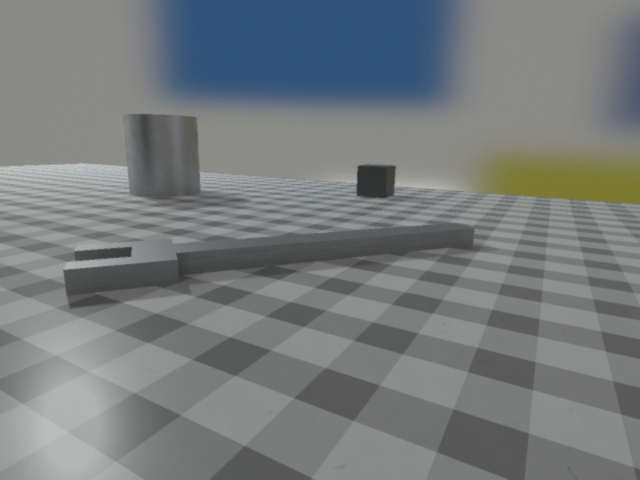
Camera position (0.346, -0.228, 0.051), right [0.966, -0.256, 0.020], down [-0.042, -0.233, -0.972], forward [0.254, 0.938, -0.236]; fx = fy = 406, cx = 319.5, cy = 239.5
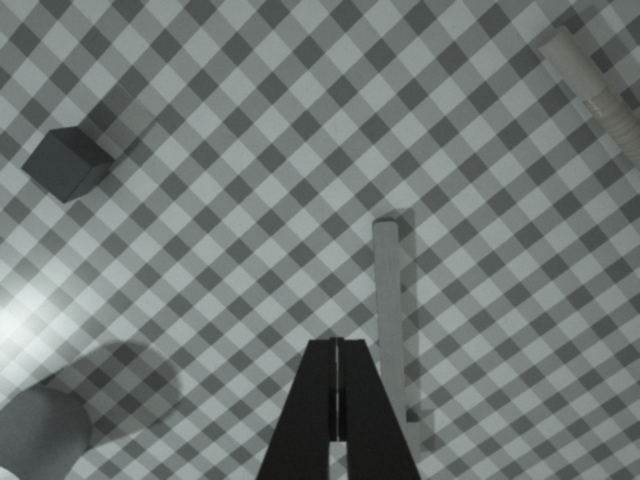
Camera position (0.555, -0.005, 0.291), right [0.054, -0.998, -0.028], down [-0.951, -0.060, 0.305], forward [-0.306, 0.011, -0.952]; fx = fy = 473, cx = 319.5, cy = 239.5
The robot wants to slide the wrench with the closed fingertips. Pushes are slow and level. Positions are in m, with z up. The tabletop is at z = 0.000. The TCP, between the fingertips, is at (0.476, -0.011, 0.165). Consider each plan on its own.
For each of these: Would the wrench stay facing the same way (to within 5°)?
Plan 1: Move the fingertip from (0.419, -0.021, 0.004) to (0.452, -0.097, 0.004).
No.
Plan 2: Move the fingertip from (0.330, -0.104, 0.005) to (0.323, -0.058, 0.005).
No.
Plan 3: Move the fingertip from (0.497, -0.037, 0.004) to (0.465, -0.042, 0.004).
Yes.
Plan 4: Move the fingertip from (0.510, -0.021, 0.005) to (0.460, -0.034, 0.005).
Yes.
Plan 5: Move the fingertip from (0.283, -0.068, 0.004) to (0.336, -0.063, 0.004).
Yes.
